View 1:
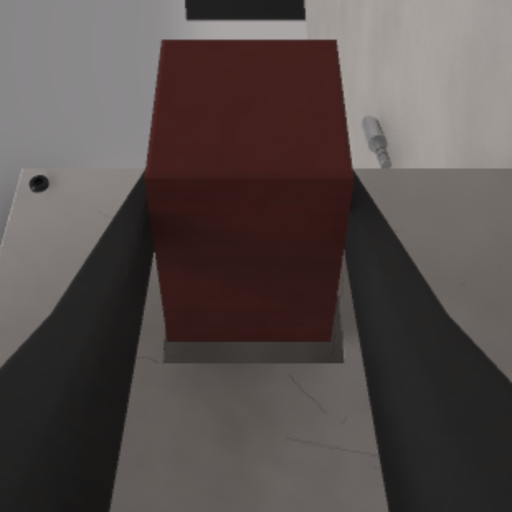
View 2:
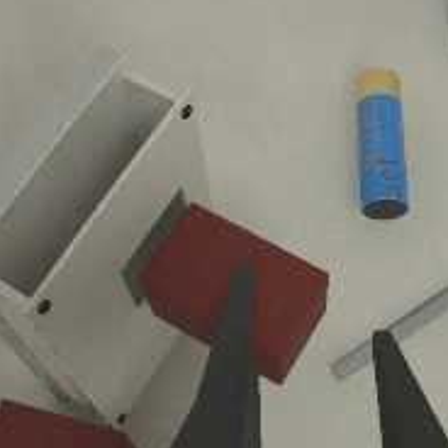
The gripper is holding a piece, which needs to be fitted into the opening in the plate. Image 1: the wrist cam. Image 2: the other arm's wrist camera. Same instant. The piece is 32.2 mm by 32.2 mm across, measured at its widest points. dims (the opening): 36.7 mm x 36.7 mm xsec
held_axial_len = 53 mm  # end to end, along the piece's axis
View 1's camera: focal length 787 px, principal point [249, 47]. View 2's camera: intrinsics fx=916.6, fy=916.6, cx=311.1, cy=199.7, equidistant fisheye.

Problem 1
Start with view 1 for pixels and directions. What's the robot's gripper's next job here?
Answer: It's lined up and straight, so guide it straight in.

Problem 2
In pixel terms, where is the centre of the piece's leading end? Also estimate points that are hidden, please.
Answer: [249, 272]

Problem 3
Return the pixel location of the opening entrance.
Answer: [253, 281]

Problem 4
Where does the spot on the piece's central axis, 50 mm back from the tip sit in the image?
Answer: [249, 110]

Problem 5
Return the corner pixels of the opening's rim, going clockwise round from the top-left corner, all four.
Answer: [175, 212], [331, 212], [345, 363], [162, 363]

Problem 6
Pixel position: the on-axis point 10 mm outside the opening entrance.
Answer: [253, 256]

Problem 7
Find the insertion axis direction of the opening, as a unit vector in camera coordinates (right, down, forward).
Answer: [0.00, 0.74, 0.67]

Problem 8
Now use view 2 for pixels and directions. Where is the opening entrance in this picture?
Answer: [159, 251]

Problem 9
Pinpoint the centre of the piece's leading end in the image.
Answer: [170, 259]

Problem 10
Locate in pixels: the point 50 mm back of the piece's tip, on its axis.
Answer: [297, 328]

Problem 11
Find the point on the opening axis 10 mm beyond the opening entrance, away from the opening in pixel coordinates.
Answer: [183, 264]

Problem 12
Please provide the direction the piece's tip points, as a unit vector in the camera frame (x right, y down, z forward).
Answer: [-0.87, -0.44, 0.22]

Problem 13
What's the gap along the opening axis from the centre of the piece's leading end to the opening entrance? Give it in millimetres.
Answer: 5 mm

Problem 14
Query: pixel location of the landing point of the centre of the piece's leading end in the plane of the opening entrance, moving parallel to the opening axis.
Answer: [157, 252]

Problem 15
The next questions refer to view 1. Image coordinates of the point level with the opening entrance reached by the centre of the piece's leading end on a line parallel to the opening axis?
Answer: [249, 285]

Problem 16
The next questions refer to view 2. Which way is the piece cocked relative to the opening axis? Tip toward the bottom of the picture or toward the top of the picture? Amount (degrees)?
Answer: up, 0.1°
